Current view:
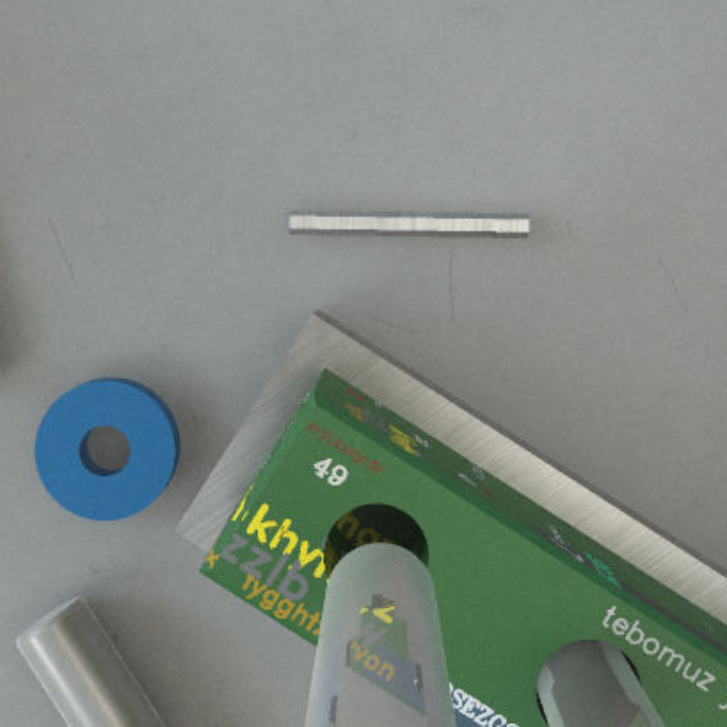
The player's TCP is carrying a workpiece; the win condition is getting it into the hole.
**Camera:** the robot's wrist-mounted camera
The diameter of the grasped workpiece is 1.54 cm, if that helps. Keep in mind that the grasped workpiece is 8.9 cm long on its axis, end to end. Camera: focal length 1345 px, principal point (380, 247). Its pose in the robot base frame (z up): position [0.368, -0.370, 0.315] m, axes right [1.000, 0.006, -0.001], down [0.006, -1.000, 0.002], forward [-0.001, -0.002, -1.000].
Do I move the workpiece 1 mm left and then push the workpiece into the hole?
Yes. It's already straight, so go ahead.

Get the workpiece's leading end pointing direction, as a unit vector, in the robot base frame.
[0.00, 0.00, -1.00]

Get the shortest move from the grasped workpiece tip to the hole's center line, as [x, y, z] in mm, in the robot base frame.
[-0.7, 0.0, 0.0]

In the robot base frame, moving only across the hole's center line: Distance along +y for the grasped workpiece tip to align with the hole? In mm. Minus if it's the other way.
0

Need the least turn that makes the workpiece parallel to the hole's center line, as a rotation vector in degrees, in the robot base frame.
[0, 0, 0]
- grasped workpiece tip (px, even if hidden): (380, 595)
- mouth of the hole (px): (376, 556)
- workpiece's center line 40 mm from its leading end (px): (380, 688)
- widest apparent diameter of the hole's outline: 105 px
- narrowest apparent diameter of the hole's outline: 105 px
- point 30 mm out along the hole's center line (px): (375, 607)
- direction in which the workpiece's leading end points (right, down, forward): [0.00, 0.00, 1.00]
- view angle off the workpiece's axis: 14.5 degrees

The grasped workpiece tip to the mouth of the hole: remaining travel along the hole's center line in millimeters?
Can't tell exactly from nearly end-on: roughly 8 to 31 mm. A look from the side would settle it.
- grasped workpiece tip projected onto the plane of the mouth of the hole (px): (380, 556)
